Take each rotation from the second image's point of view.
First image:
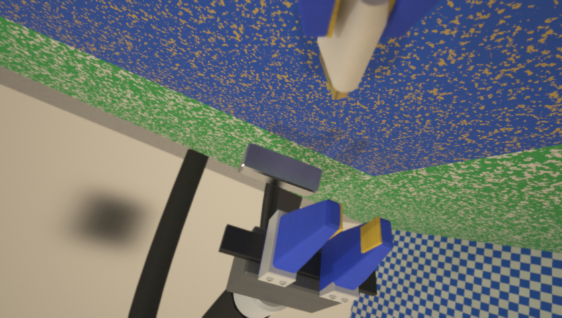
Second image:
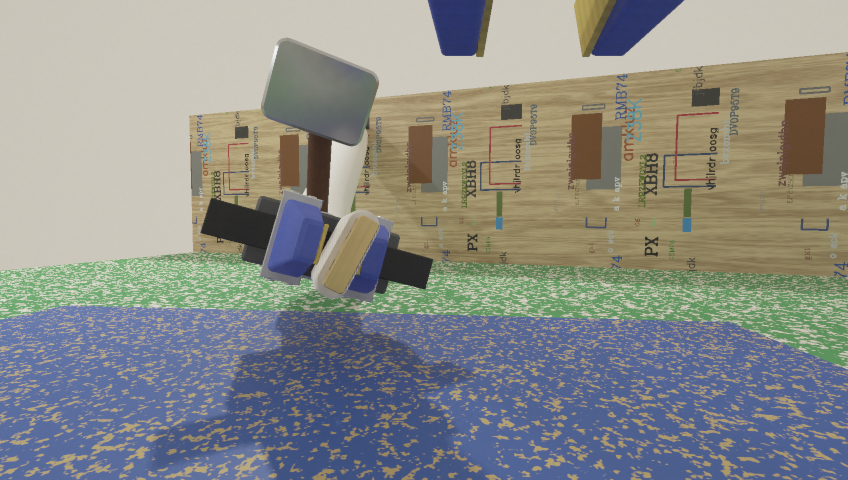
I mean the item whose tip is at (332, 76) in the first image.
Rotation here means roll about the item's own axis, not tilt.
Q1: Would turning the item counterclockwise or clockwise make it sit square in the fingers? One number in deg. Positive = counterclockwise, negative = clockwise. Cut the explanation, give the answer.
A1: 13.1
